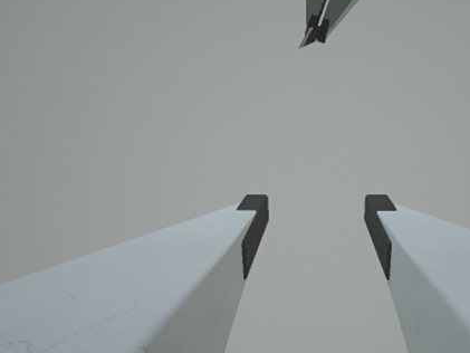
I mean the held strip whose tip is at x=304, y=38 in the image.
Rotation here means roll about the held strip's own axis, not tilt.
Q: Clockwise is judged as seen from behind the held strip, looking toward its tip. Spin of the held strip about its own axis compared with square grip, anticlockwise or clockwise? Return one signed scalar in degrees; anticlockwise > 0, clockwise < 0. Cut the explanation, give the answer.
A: +16
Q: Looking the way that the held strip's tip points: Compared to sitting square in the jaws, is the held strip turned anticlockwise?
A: yes
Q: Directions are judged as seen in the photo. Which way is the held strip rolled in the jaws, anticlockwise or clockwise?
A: clockwise
